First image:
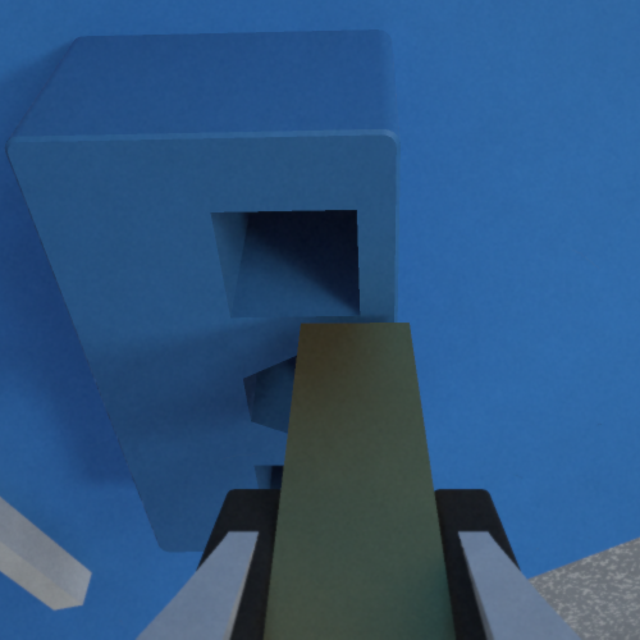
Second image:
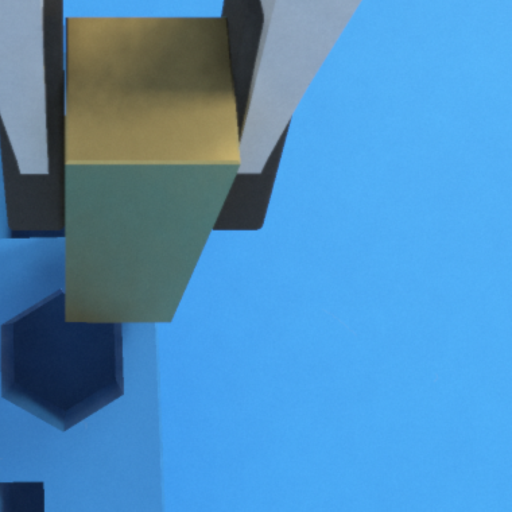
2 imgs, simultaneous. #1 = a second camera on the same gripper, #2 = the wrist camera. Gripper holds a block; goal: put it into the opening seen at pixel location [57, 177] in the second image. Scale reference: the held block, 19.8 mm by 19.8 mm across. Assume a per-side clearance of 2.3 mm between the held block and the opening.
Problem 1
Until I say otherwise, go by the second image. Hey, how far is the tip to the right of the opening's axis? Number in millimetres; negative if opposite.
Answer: 12

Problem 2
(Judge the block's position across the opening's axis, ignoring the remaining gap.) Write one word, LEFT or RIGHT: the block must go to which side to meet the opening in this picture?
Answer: LEFT

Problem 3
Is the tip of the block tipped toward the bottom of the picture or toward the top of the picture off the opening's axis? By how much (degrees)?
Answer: 15.2 deg down

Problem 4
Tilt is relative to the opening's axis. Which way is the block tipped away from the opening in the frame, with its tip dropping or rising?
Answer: dropping

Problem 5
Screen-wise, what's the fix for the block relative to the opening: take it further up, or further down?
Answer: Take it further up on the screen.
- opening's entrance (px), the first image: (289, 267)
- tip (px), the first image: (355, 368)
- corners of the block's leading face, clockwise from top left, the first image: (300, 322), (409, 321), (406, 410), (304, 411)
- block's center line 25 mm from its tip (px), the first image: (356, 453)
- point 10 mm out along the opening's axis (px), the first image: (285, 305)
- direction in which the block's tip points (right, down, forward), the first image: [-0.01, -0.45, 0.89]
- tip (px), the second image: (117, 272)
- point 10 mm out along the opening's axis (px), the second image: (56, 169)
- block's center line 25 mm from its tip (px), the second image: (125, 226)
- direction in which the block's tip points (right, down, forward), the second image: [0.01, 0.40, 0.92]
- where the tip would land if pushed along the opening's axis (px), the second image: (115, 273)
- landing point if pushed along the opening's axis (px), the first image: (355, 343)

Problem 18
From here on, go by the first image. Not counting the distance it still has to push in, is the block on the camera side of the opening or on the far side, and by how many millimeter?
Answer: On the far side, 19 mm.

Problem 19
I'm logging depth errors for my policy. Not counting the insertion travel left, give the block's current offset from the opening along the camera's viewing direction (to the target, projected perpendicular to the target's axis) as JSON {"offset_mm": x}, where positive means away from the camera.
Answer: {"offset_mm": 19}

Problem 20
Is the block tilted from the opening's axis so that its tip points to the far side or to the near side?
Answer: far side

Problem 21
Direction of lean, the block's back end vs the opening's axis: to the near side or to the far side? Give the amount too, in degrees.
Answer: 15.2 deg to the near side
